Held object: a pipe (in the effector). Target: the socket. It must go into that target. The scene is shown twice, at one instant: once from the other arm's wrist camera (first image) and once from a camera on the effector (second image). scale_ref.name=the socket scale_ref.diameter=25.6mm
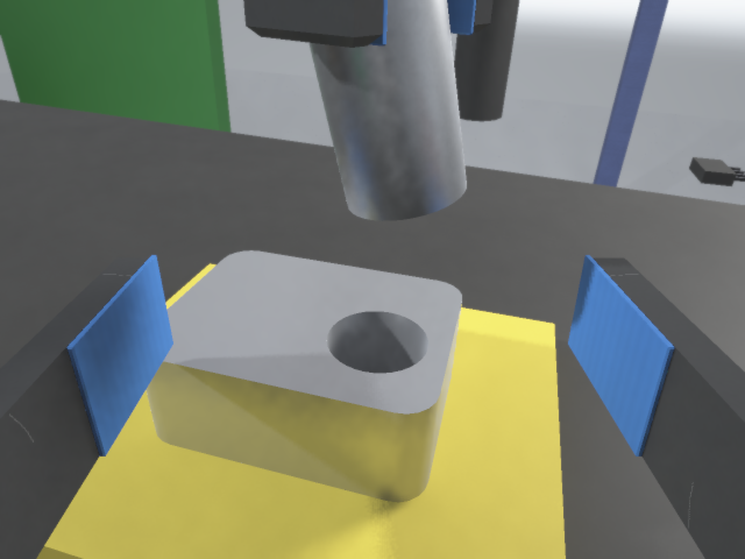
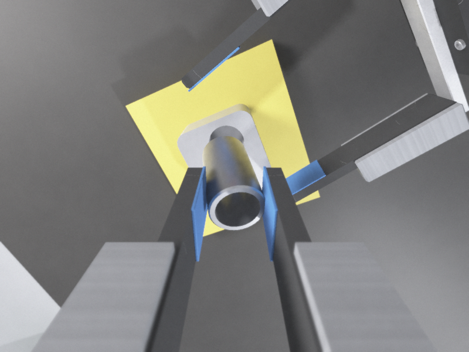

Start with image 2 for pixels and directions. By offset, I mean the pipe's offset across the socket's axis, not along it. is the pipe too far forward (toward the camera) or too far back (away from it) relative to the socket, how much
too far forward, 5.3 mm

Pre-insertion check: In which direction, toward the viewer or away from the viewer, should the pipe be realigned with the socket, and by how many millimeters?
Away from the viewer, 5.3 mm

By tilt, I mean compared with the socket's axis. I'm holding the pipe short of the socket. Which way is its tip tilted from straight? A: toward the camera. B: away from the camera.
A

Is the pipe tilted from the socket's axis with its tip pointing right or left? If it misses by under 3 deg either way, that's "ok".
left
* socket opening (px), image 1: (377, 339)
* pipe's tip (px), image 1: (406, 192)
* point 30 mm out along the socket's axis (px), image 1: (383, 231)
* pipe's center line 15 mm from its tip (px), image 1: (393, 121)
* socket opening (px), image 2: (226, 143)
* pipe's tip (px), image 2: (224, 156)
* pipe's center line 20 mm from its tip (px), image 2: (229, 175)
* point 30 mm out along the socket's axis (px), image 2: (225, 158)
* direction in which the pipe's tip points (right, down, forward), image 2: [-0.16, -0.56, 0.81]
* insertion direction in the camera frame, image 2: [0.00, -0.43, 0.90]
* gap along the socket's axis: 40.6 mm
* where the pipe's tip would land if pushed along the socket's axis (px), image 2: (226, 135)
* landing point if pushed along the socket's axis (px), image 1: (395, 348)
